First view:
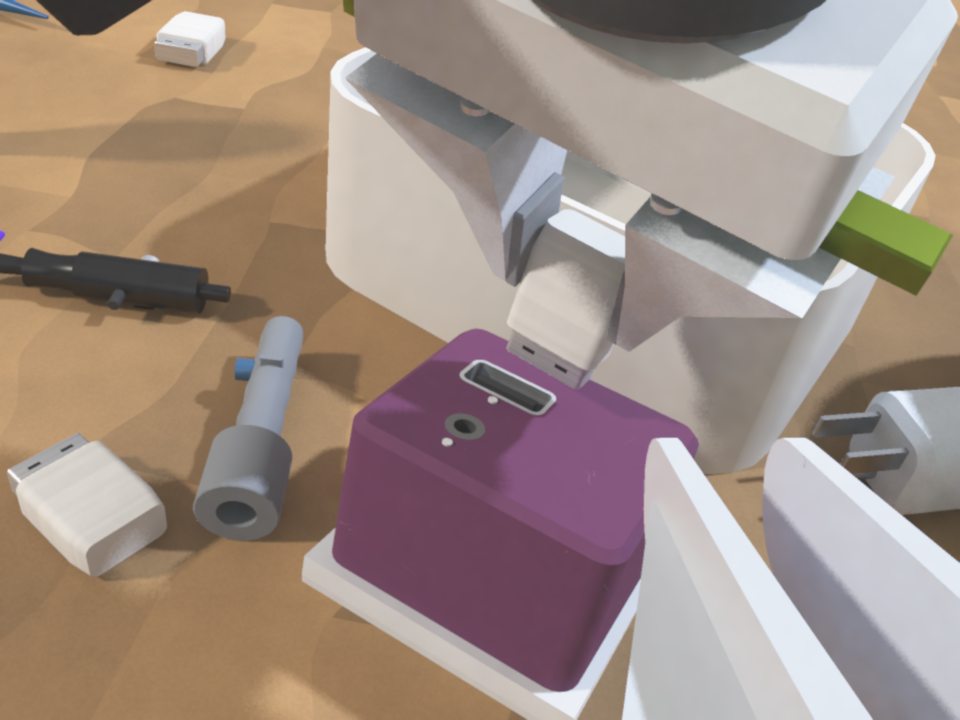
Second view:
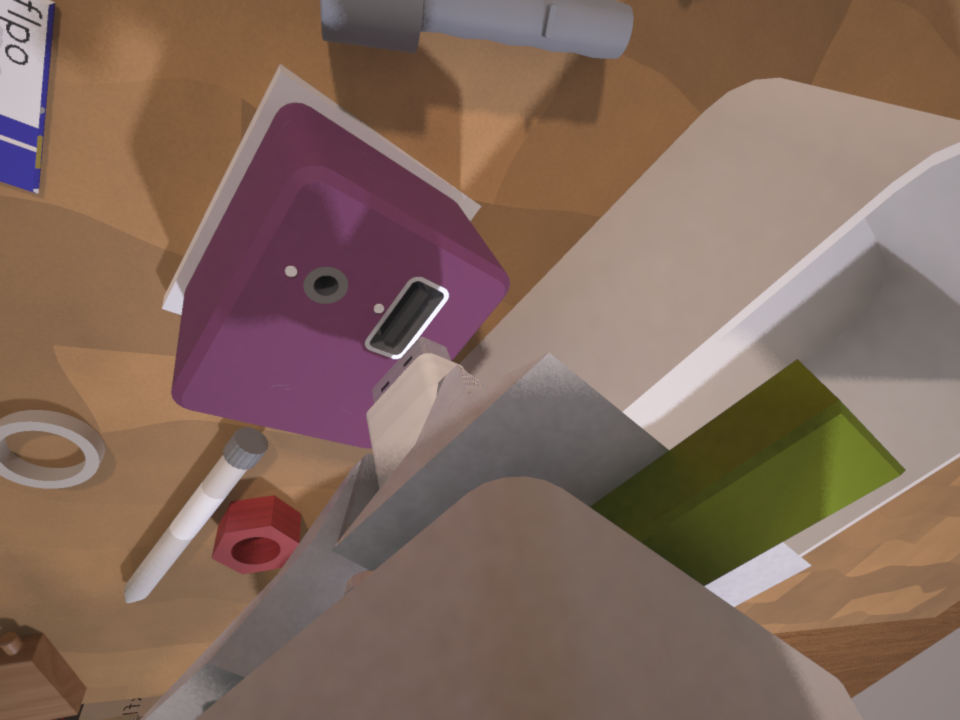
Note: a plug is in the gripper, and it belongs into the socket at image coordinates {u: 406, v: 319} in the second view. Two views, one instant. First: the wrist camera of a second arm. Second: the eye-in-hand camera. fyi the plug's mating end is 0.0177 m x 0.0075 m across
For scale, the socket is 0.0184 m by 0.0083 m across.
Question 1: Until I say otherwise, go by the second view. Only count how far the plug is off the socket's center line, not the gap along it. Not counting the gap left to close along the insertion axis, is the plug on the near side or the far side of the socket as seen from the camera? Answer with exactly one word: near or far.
far
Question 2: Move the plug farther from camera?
No
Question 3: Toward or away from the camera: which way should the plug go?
Toward the camera
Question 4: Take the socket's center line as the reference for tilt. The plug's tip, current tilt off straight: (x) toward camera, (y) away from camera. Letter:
x
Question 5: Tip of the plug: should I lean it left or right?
Left.
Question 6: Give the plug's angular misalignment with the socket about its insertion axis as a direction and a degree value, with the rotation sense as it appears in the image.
clockwise 2 deg
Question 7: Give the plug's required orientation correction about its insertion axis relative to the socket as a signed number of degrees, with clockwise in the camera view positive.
-2°
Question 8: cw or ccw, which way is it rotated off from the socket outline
cw
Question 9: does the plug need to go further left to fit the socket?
no
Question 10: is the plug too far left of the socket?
yes
